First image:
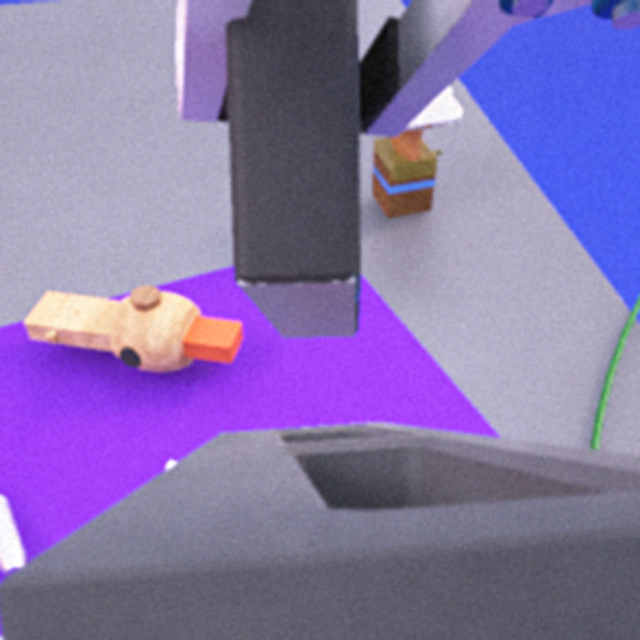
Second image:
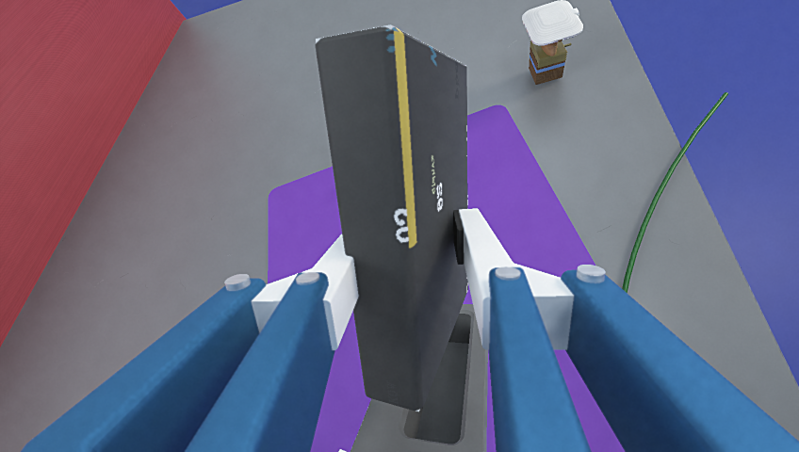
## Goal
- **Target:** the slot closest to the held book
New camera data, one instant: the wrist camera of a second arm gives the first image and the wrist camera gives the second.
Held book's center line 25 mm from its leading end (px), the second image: (424, 274)
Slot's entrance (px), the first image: (330, 431)

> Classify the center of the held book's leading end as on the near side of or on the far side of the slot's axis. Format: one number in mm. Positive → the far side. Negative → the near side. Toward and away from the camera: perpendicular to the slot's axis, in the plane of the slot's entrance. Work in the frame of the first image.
-10.2
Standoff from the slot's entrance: 22.7 mm
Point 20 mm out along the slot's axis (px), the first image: (324, 334)
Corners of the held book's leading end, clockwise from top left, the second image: (432, 284), (466, 289), (418, 413), (365, 397)
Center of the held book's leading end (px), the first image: (310, 316)
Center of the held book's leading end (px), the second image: (427, 331)

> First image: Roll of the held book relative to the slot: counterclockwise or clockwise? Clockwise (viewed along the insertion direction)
Clockwise
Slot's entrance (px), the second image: (443, 359)

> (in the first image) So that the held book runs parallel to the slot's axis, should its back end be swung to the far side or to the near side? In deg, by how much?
2° to the near side

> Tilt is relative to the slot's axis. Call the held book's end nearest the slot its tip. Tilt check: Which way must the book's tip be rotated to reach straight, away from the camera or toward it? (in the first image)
The tip must be rotated 2° away from the camera.
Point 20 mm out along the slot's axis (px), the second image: (440, 321)

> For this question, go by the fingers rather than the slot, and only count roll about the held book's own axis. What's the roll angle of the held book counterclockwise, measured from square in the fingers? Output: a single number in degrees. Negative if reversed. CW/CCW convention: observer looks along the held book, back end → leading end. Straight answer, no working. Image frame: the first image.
-17

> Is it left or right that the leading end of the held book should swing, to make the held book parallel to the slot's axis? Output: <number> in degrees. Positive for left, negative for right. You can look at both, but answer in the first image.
-2
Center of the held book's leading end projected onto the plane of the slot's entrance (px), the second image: (432, 376)
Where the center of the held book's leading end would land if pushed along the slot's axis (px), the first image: (318, 434)
